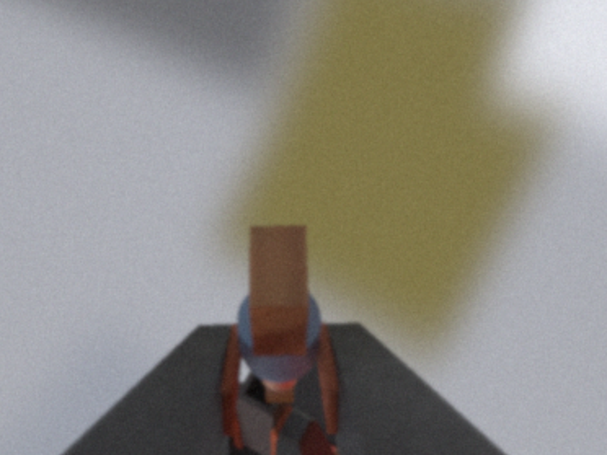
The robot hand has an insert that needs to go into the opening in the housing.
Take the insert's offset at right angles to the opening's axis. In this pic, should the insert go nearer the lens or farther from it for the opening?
Farther
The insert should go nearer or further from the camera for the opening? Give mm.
Further, 2 mm.
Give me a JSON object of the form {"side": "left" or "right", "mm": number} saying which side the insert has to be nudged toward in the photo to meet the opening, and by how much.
{"side": "left", "mm": 4}
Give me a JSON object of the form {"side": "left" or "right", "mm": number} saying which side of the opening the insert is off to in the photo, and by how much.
{"side": "right", "mm": 4}
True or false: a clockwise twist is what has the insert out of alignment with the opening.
False
